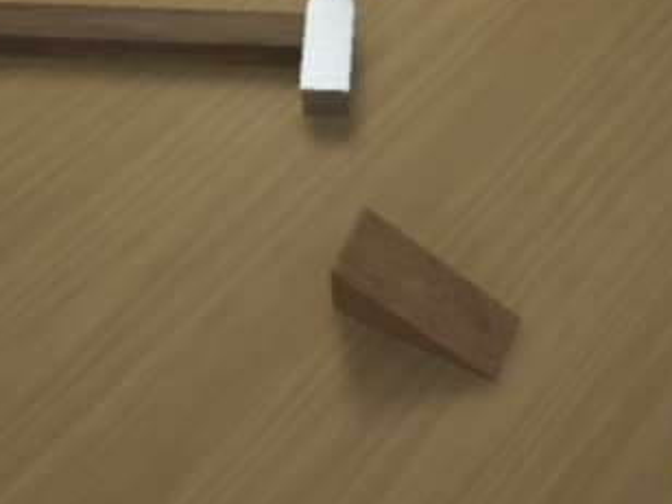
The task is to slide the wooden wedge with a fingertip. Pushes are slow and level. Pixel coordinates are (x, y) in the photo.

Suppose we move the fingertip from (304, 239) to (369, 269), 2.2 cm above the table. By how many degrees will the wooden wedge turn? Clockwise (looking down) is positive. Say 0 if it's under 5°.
0
